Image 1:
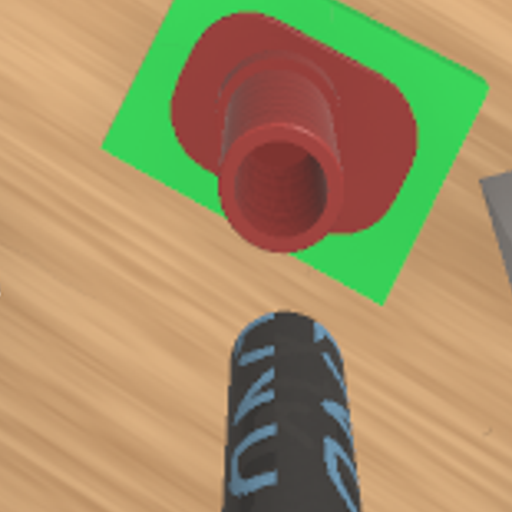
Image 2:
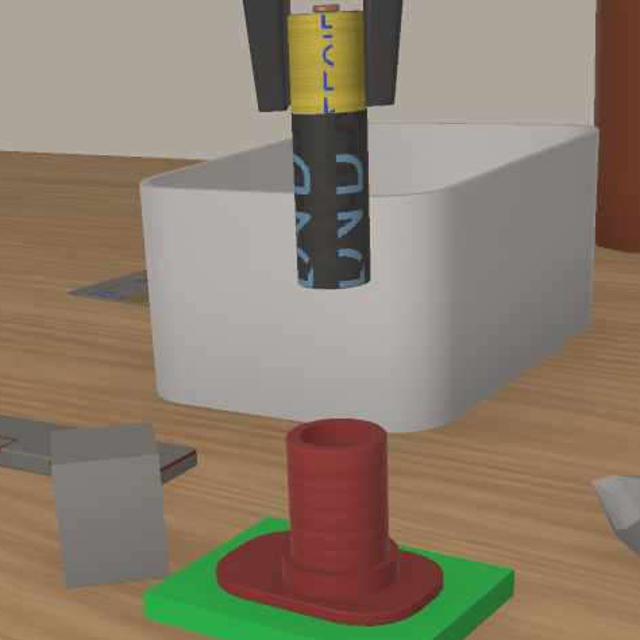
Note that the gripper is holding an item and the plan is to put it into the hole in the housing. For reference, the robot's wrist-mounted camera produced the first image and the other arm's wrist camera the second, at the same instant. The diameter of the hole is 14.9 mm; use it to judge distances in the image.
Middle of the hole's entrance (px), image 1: (280, 189)
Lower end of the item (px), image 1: (286, 366)
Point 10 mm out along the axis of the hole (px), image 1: (282, 222)
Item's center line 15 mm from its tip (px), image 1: (290, 467)
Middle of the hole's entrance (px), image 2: (336, 433)
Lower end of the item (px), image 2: (334, 283)
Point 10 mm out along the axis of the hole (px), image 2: (334, 385)
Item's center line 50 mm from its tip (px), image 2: (326, 12)
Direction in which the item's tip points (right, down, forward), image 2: [0.06, 0.94, 0.35]
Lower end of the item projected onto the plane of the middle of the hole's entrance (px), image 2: (338, 420)
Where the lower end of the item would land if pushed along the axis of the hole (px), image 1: (282, 242)
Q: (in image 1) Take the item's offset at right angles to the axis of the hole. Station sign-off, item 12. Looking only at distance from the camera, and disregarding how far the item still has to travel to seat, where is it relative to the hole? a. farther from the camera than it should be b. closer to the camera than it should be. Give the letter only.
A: a
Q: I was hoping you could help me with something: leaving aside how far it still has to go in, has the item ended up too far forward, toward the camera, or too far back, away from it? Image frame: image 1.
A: back
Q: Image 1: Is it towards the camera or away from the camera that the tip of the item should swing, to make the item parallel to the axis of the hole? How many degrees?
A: Away, 2°
